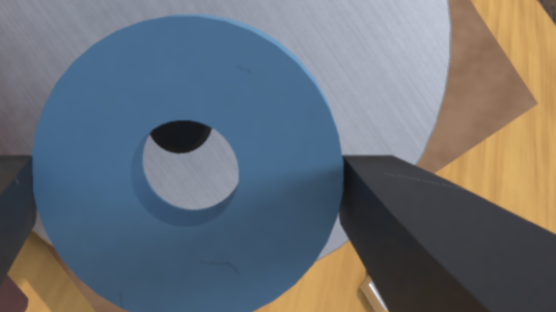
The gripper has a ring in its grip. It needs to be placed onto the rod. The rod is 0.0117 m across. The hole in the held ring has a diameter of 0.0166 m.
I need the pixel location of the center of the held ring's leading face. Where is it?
(192, 160)
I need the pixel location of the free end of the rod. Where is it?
(179, 122)
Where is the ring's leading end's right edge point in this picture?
(340, 163)
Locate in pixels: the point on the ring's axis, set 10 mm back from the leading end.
(185, 171)
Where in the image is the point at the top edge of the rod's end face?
(179, 96)
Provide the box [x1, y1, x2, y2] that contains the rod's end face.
[153, 96, 206, 148]
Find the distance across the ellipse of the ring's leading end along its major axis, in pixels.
291 px
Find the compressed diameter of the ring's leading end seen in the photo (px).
282 px
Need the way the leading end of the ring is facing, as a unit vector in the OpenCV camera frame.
[0.12, -0.14, 0.98]
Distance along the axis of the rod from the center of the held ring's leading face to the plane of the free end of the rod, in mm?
Hard to tell from nearly end-on: probably 4 to 21 mm. A look from the side would settle it.
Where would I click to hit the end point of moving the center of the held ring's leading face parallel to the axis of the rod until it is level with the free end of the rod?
(192, 148)
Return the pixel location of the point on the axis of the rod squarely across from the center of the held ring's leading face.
(179, 131)
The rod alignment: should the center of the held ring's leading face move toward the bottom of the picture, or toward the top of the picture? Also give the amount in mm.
up, 5 mm
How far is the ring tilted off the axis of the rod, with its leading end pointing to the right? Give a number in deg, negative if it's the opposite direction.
7
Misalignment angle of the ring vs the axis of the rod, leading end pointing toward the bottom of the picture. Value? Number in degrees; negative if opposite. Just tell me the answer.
1
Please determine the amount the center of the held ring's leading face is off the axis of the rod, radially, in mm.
5 mm
